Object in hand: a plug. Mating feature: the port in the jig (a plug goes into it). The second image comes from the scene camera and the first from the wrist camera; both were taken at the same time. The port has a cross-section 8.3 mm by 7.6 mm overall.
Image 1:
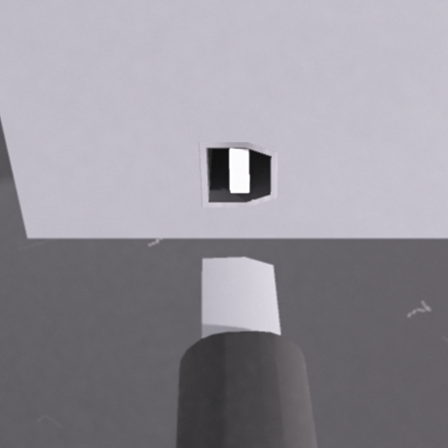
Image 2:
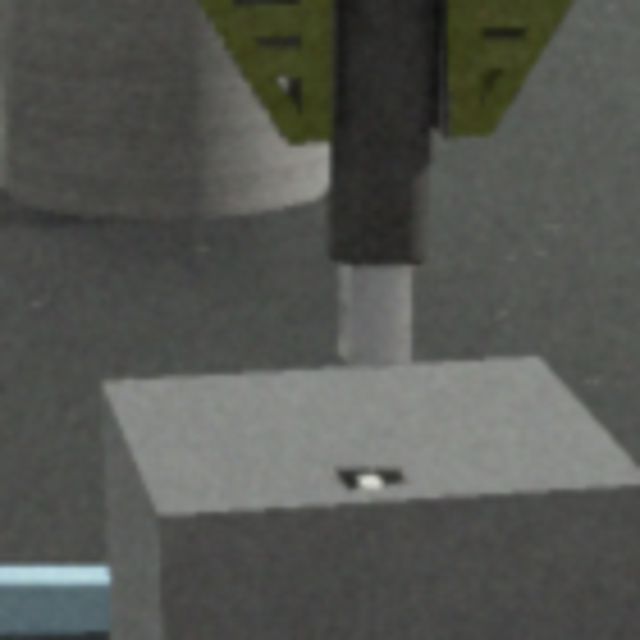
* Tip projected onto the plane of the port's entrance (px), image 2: (377, 484)
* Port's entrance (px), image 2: (371, 477)
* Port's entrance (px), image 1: (239, 175)

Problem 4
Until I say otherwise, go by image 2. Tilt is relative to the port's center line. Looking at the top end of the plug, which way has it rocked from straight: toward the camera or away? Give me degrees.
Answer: Away from the camera, 5.5°

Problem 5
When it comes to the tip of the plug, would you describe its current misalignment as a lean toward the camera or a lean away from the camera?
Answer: Toward
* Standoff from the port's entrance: 15 mm
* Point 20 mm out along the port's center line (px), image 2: (369, 314)
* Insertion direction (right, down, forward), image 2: [0.01, 0.96, 0.27]
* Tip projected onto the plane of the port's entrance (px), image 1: (240, 196)
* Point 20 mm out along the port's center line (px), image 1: (236, 299)

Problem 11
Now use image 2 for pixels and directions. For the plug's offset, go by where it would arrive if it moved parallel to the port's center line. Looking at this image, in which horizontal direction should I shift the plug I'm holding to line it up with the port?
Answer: To the left.

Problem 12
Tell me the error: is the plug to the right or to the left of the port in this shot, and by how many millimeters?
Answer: To the right, 1 millimeter
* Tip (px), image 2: (375, 361)

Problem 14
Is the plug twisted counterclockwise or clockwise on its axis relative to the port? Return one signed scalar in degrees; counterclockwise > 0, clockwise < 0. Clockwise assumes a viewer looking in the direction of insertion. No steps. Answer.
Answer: 0.0

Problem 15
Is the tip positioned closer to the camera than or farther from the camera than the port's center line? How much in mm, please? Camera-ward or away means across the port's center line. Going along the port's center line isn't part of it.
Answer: Closer, 3 mm

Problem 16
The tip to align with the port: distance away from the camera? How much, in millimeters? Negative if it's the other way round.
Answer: 3
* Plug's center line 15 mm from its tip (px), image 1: (243, 393)

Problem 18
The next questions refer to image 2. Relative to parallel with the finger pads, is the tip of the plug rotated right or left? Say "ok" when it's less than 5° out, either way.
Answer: ok
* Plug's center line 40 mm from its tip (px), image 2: (382, 19)
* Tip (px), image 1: (238, 285)

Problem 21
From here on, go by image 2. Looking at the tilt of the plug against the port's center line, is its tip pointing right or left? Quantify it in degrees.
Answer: Left, 2.0°

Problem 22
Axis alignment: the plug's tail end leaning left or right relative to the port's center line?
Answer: Right
